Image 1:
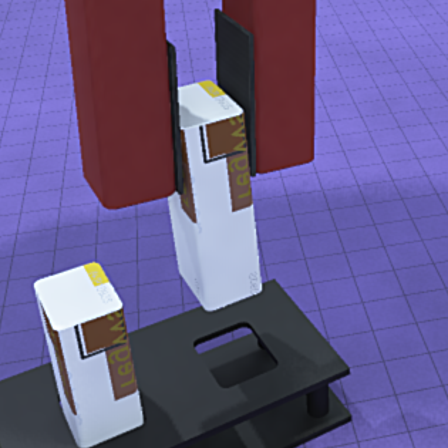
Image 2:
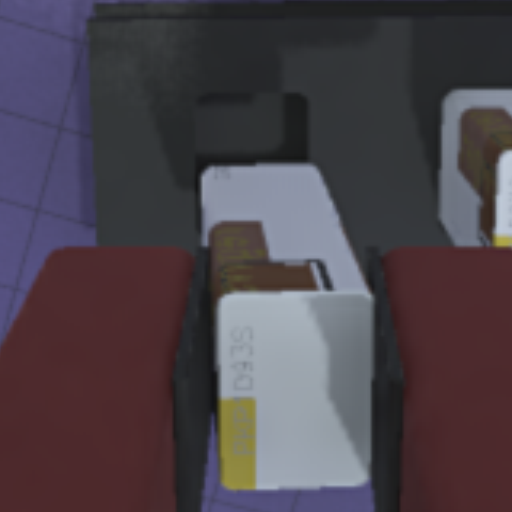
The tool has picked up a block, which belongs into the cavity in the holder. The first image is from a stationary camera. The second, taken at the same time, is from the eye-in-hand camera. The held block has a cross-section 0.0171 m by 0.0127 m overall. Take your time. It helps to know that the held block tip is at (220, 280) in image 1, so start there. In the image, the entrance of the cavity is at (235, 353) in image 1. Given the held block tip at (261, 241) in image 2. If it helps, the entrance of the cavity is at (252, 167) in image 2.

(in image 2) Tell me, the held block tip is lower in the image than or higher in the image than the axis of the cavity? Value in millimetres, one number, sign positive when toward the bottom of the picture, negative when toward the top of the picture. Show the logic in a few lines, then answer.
Leading end at (261, 241), cavity at (252, 167)
Gap along the axis ≈ 17.4 mm
Pushed straight in, it lands at (253, 199)
Its miss has a component of 32.1 px toward the bottom of the picture
Scale that way ≈ 8.05 px/mm
Offset = 32.1 / 8.05 = 4.0 mm
Answer: 4.0
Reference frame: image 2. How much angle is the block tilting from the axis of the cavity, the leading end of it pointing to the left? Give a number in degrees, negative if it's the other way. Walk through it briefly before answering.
Leading end at (261, 241)
30 mm back along its center line: (283, 337)
If it were straight, that would be at (279, 339)
The difference has a component of 4.1 px to the right
At about 11.18 px/mm, that's 4.1 / 11.18 = 0.4 mm
Its rear end leans asin(0.4 / 30) = 1° that way, so its leading end points to the left
Answer: 1
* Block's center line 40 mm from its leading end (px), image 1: (198, 116)
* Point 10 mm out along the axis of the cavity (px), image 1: (231, 317)
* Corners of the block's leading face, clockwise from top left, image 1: (177, 270), (231, 250), (264, 291), (207, 313)
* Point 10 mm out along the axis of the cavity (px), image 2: (256, 188)
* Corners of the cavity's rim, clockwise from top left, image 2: (193, 93), (309, 91), (308, 238), (197, 240)
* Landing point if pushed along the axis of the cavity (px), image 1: (227, 343)
